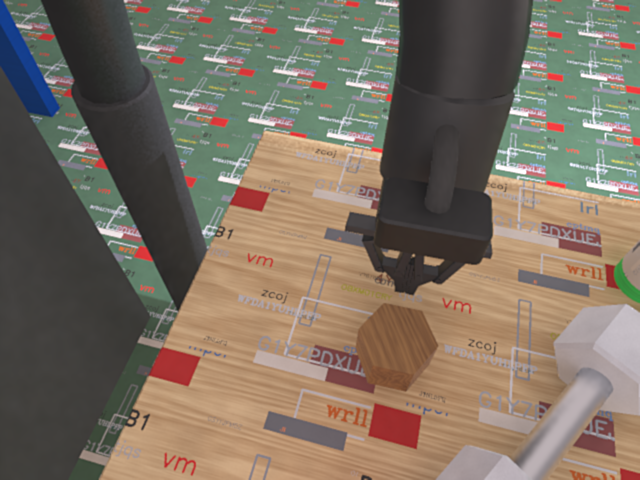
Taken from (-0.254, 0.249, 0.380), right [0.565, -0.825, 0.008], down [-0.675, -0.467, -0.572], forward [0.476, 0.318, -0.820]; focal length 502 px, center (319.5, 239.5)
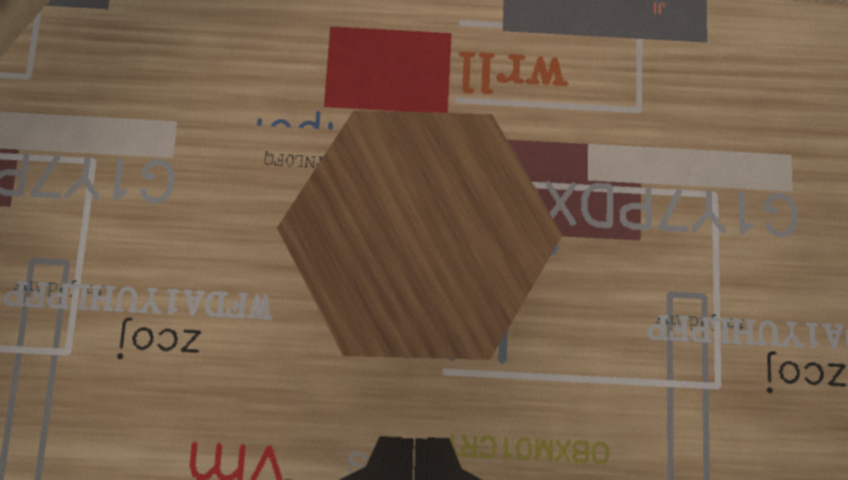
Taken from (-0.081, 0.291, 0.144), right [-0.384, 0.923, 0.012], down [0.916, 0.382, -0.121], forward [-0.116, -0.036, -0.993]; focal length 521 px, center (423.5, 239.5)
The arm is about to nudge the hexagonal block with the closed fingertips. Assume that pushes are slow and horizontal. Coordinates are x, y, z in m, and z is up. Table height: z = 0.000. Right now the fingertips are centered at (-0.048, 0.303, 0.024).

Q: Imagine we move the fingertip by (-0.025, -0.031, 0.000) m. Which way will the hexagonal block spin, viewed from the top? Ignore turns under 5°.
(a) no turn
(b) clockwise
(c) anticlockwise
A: b

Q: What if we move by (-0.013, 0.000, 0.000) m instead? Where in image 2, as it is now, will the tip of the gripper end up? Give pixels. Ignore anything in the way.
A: (435, 407)

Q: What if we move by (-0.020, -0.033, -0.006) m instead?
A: (317, 319)
